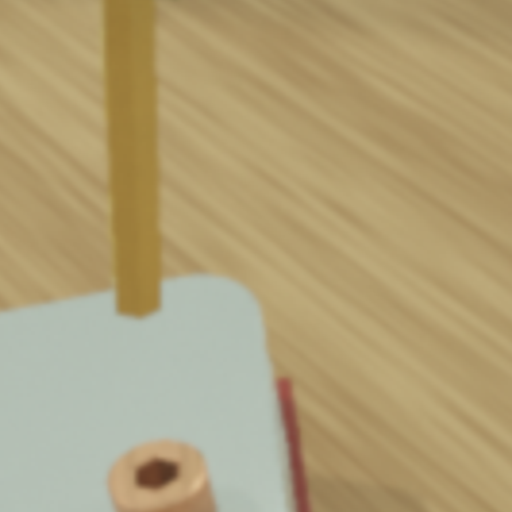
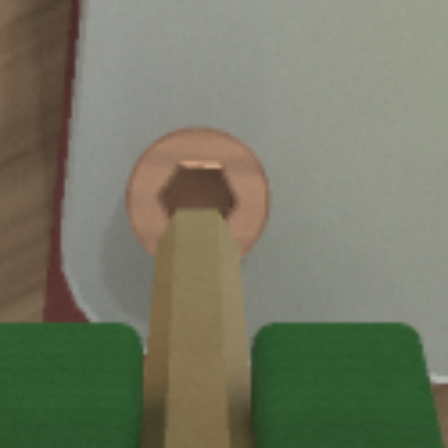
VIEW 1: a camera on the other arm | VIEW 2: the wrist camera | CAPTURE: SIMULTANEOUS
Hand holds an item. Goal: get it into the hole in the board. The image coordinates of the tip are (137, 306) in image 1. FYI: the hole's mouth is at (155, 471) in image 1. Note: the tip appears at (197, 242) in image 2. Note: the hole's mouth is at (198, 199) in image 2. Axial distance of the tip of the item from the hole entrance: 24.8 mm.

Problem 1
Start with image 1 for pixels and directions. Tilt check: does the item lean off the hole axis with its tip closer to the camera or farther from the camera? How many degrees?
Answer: farther, 1°
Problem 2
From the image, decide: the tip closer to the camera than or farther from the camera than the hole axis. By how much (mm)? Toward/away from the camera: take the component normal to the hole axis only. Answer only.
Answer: closer, 0.6 mm
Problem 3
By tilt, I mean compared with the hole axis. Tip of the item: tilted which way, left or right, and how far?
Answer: 10° to the left
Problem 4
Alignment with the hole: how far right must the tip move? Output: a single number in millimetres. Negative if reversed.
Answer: -2.9
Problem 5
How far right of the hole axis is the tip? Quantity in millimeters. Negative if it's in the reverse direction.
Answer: 2.9
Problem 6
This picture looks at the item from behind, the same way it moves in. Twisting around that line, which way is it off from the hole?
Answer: Counterclockwise.
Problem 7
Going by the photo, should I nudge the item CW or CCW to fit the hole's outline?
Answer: Nudge it 5° CW.
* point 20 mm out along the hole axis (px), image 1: (120, 343)
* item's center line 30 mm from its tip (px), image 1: (129, 63)
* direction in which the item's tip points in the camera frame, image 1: [0.09, 0.74, 0.66]
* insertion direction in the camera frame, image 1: [0.27, 0.72, 0.64]
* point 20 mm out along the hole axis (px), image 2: (202, 201)
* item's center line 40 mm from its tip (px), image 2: (197, 391)
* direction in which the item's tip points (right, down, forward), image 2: [0.00, -0.11, 0.99]
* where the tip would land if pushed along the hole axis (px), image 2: (192, 234)
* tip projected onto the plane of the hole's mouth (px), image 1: (180, 468)
